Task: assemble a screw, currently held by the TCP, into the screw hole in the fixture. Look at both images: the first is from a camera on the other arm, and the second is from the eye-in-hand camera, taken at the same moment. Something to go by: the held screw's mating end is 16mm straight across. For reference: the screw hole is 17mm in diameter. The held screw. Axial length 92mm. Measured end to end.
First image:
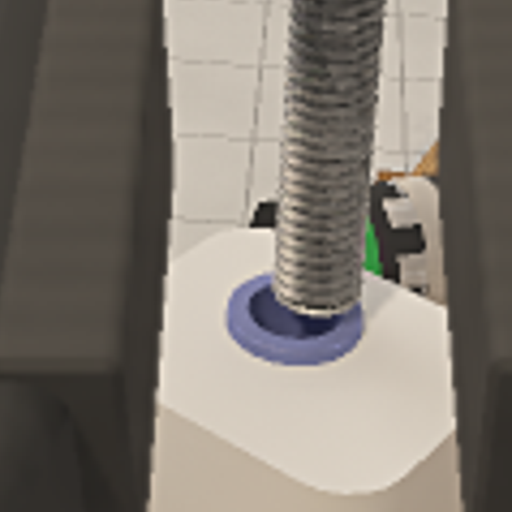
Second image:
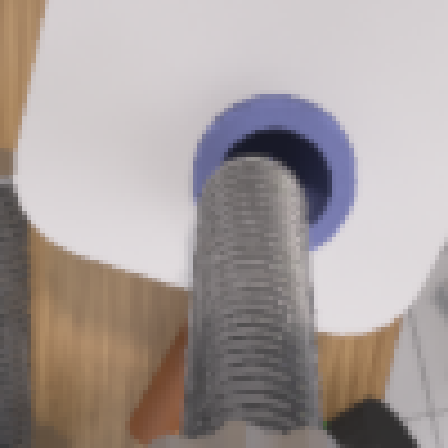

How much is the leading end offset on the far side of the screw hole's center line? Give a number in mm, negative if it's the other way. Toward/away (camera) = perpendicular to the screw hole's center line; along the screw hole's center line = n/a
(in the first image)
0.7
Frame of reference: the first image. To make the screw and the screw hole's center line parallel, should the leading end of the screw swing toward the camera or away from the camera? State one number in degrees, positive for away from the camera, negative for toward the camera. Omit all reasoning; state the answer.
1
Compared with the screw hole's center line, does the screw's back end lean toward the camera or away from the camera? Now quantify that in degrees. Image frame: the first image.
away, 1 deg
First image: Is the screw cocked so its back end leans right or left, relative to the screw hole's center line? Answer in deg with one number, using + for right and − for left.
-1
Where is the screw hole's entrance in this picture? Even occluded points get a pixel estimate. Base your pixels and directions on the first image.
(295, 309)
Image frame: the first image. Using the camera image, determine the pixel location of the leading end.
(316, 292)
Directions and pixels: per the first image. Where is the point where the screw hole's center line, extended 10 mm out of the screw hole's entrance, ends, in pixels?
(300, 263)
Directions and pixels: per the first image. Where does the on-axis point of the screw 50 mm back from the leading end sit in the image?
(335, 39)
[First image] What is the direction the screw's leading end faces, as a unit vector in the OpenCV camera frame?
[-0.06, 0.87, 0.48]
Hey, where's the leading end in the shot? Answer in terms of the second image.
(252, 205)
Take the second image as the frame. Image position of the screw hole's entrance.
(274, 185)
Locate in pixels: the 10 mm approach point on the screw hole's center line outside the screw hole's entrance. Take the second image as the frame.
(273, 216)
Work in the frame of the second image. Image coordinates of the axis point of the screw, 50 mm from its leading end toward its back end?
(252, 408)
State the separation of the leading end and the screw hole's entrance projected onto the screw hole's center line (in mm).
3.7 mm
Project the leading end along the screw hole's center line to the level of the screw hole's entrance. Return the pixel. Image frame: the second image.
(252, 194)
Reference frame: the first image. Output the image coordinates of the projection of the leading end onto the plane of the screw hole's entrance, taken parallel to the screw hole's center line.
(315, 309)
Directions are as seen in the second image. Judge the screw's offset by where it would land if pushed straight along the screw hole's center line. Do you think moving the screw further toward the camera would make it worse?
No
